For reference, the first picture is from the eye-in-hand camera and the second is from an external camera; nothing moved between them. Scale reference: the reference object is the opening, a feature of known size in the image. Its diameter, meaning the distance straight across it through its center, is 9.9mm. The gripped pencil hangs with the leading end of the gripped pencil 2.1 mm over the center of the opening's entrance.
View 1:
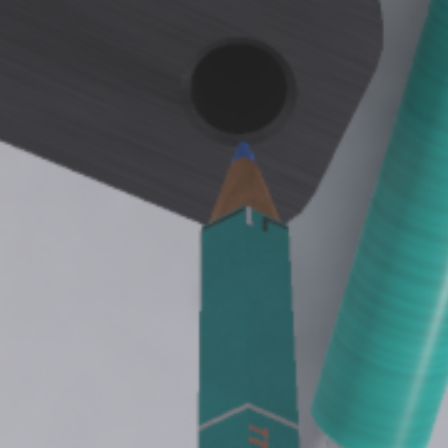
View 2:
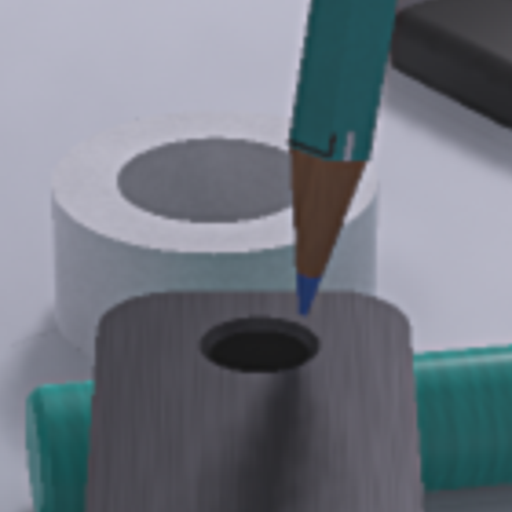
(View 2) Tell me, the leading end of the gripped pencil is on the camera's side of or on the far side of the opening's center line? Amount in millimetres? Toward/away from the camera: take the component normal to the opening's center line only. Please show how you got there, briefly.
View 2: leading end at [302, 313], opening at [259, 344]
View 1: leading end at [243, 145], opening at [238, 92]
Let g be the gap along the axis, d the offset away from view 2's camera, and s the offset to the right in view 2
s ≈ 4.2 mm
In view 2 it looks 3.0 mm out along the axis: 0.88 g + 0.47 d = 3.0
In view 1 it looks 0.8 mm across the axis (right is positive): 0.93 d - 0.36 s = 0.8
Solving: g = 2.1 mm, d = 2.5 mm
Answer: 2.5 mm to the far side
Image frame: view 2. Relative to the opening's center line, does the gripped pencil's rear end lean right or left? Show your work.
Leading end at [302, 313]
20 mm back along its center line: [333, 123]
If it were straight, that would be at [302, 128]
The difference has a component of 31.1 px right
At about 10.41 px/mm, that's 31.1 / 10.41 = 3.0 mm
Its rear end leans asin(3.0 / 20) = 9° that way, so its leading end points left
Answer: right
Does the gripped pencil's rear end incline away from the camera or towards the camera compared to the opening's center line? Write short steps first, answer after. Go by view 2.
If it were straight, the gripped pencil would be seen about 63° from end-on
It's seen about 68° from end-on
Its rear end leans 68 - 63 = 5° away from the camera, so its leading end points towards the camera
Answer: away
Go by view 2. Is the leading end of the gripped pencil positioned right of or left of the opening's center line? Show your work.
Leading end at [302, 313], opening at [259, 344]
Gap along the axis ≈ 2.1 mm
Pushed straight in, it lands at [302, 332]
Its miss has a component of 43.4 px right
Scale that way ≈ 10.24 px/mm
Offset = 43.4 / 10.24 = 4.2 mm
Answer: right
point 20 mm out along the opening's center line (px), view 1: [233, 169]
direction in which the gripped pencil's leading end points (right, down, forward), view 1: [0.01, -0.47, 0.88]
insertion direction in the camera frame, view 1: [0.04, -0.31, 0.95]
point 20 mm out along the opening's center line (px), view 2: [258, 159]
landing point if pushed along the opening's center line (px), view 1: [243, 137]
